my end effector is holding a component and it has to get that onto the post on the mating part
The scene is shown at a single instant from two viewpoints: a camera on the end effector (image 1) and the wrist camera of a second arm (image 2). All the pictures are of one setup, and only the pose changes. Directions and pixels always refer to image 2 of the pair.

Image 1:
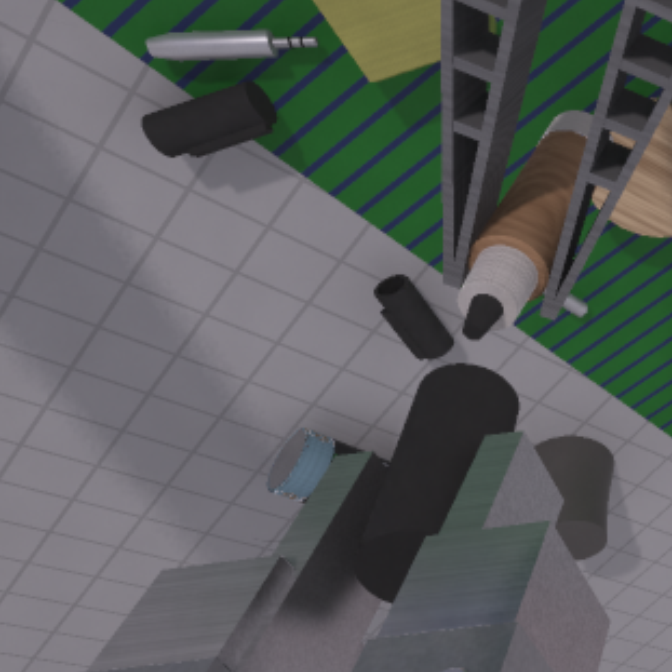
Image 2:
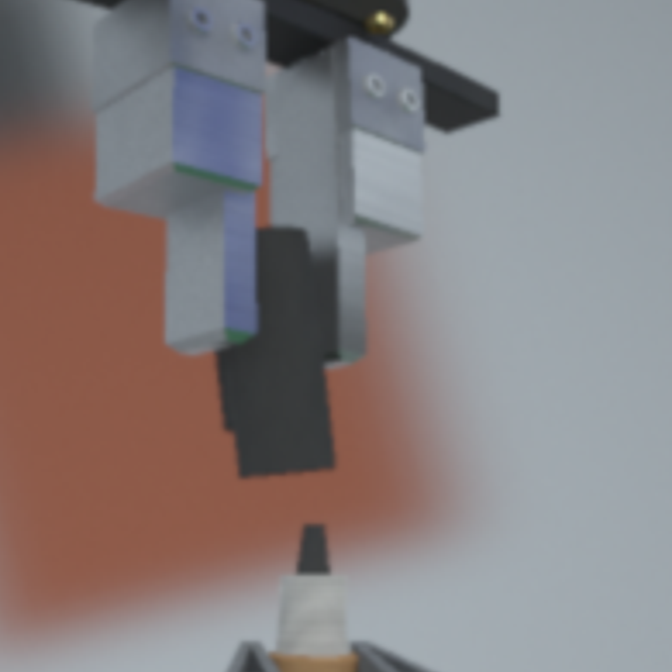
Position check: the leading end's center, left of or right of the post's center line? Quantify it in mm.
left, 4.1 mm

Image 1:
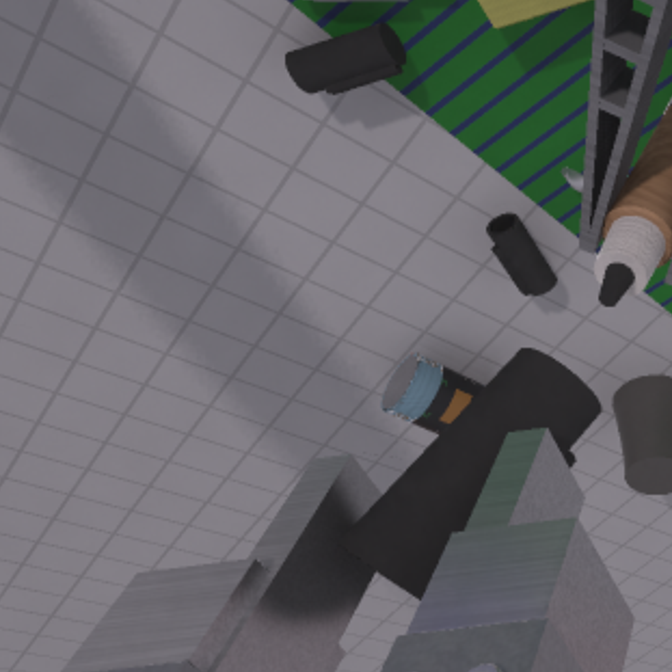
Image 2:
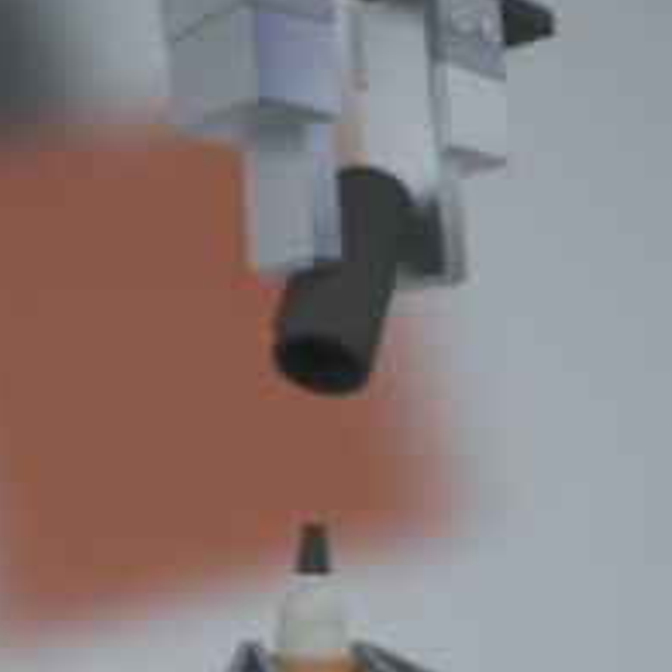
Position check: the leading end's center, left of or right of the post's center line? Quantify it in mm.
right, 0.7 mm

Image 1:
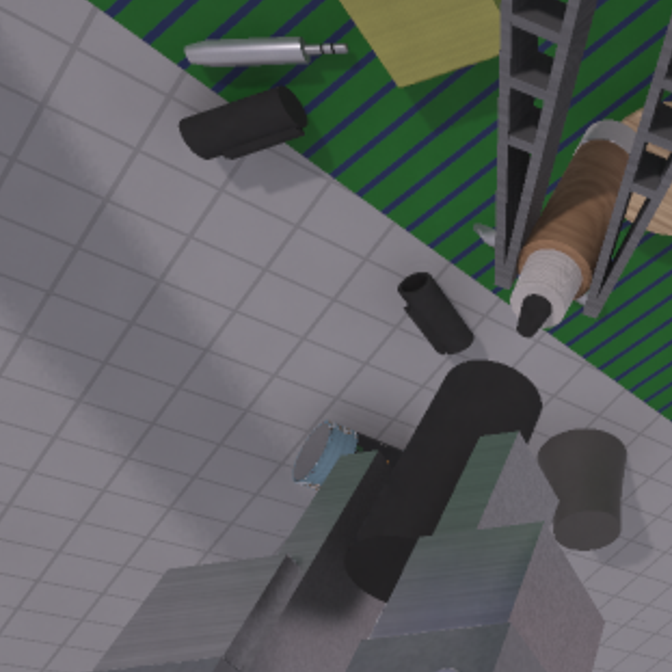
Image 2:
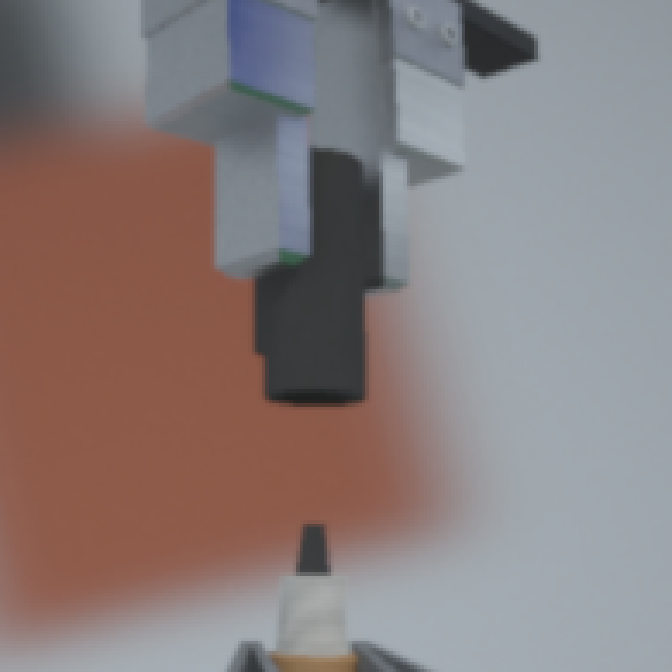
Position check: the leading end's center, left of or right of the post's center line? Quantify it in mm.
0.0 mm

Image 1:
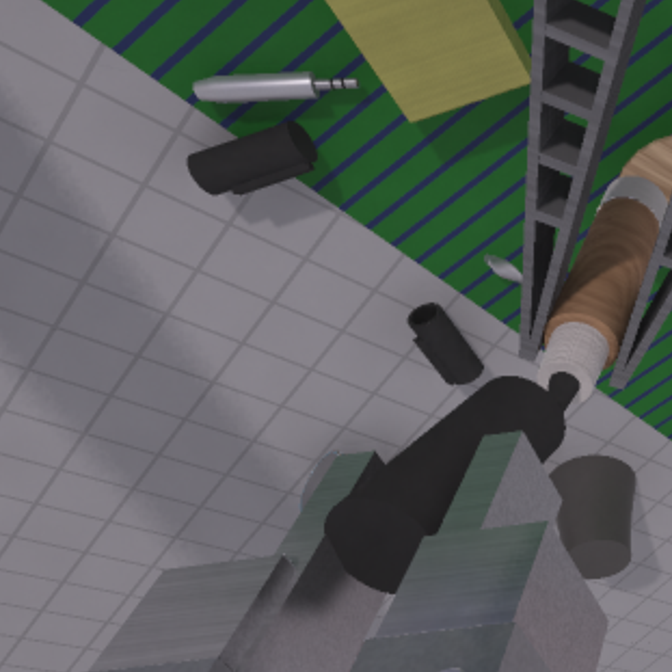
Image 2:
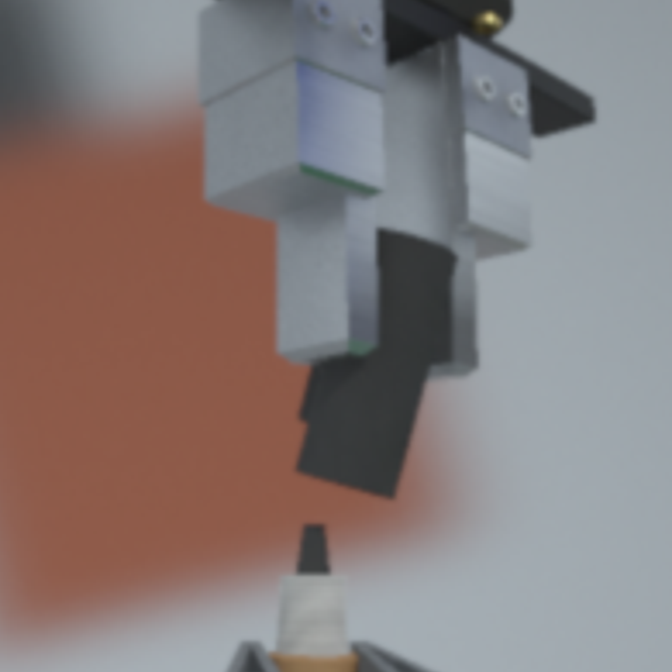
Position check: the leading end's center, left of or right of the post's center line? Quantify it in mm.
right, 4.4 mm
